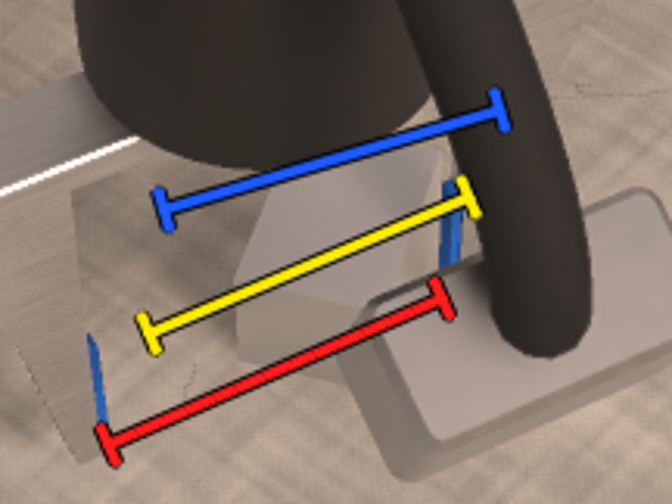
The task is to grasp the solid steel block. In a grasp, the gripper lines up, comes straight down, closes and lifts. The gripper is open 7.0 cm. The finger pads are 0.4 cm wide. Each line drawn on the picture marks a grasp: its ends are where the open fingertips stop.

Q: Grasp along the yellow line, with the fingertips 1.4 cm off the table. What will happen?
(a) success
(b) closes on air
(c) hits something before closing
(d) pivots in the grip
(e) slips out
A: a
